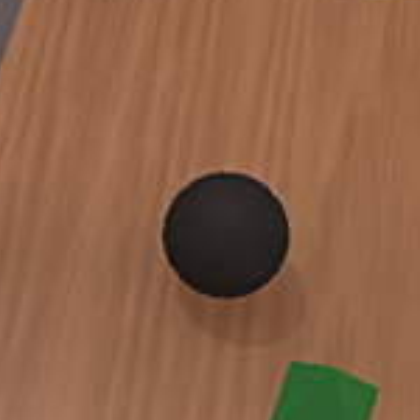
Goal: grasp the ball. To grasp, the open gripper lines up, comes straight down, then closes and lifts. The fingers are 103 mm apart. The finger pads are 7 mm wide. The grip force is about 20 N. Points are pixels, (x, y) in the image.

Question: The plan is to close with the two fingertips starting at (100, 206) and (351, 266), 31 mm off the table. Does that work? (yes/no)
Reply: yes
